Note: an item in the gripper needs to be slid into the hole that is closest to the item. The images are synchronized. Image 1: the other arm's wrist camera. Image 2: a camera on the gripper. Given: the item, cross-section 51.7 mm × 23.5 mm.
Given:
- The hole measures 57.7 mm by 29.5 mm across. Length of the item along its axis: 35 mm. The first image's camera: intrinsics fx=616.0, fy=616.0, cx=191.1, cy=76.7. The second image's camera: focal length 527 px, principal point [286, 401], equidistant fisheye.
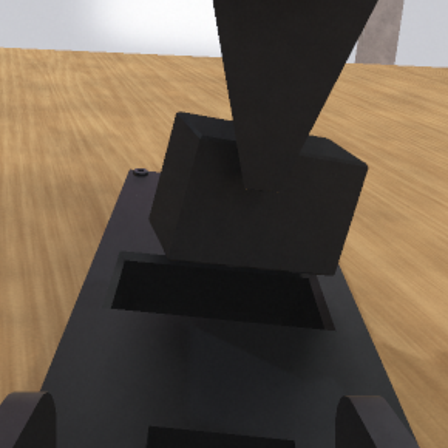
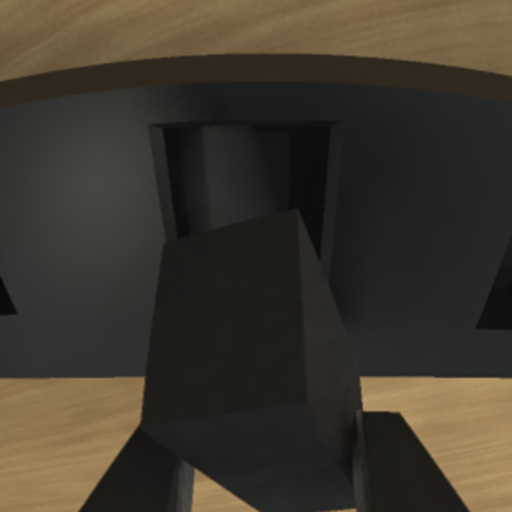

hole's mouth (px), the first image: [217, 287]
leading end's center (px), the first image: [239, 249]
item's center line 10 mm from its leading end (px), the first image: [248, 218]
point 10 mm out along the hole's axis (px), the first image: [221, 254]
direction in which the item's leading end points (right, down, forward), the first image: [-0.25, 0.96, 0.16]
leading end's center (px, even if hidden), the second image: [277, 309]
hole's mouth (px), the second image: [249, 257]
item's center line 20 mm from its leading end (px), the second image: [278, 398]
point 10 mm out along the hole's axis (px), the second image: [247, 289]
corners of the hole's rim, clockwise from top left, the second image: [160, 133], [331, 131], [313, 349], [193, 349]
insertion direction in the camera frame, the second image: [-0.01, -0.81, 0.58]
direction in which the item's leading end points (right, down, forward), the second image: [-0.02, -0.90, 0.44]
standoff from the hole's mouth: 9.6 mm
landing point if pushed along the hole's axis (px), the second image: [277, 277]
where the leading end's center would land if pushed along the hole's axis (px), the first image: [236, 279]
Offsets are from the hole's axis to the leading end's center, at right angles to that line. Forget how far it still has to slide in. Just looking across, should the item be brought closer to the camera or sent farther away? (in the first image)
closer
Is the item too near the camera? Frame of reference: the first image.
No
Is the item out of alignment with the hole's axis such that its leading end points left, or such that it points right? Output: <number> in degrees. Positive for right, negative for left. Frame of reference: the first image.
-9
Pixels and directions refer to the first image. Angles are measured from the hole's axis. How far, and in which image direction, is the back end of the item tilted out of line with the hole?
9° to the right
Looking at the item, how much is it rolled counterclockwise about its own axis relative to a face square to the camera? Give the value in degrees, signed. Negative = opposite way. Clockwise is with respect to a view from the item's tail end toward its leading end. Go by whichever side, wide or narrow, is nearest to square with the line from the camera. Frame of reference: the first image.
28
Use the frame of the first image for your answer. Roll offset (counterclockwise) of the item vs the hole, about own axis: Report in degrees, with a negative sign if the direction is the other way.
19
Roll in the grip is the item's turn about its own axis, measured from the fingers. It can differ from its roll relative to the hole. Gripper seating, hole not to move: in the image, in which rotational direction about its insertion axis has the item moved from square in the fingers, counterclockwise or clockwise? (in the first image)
Counterclockwise
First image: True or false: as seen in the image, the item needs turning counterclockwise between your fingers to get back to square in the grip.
False
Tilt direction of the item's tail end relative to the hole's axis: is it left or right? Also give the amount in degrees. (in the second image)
1° right
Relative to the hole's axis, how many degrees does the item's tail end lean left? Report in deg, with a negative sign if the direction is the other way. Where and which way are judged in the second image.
-1
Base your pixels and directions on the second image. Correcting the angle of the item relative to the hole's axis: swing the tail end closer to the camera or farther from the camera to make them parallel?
closer
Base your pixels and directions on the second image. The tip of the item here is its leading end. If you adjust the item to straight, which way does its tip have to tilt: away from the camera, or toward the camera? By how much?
Away from the camera, 9 degrees
